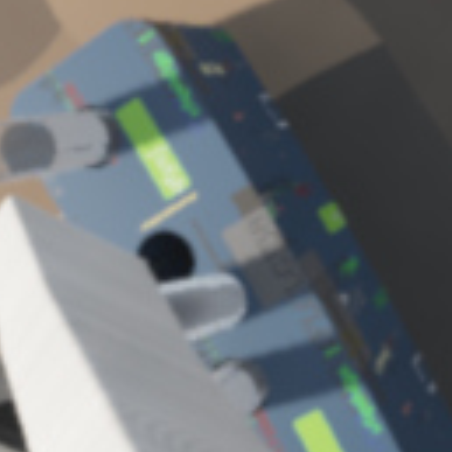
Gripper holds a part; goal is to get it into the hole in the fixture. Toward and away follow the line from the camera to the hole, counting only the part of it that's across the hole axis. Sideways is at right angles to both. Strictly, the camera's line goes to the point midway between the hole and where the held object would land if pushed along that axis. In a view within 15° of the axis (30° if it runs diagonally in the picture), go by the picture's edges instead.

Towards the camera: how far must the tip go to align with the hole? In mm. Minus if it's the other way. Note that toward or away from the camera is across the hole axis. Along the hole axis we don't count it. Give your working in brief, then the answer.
Tip at (221, 301), hole at (165, 261)
Gap along the axis ≈ 0.6 mm
Pushed straight in, it lands at (222, 300)
Its miss has a component of 31.5 px towards the camera
Scale that way ≈ 5.11 px/mm
Offset = 31.5 / 5.11 = 6.2 mm
Final answer: -6.2
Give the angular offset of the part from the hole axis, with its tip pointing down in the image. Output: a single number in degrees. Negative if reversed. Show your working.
Tip at (221, 301)
20 mm back along its center line: (185, 310)
If it were straight, that would be at (190, 321)
The difference has a component of 11.9 px up in the image
At about 5.95 px/mm, that's 11.9 / 5.95 = 2.0 mm
Its tail end leans asin(2.0 / 20) = 6° that way, so its tip points down in the image
Final answer: 6
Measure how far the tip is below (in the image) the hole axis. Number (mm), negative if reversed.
11.3
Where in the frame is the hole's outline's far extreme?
(139, 276)
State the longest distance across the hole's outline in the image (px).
64
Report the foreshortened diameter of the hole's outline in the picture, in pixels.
59
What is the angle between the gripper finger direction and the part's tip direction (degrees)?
41
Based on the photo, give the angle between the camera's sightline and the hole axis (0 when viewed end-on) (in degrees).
20
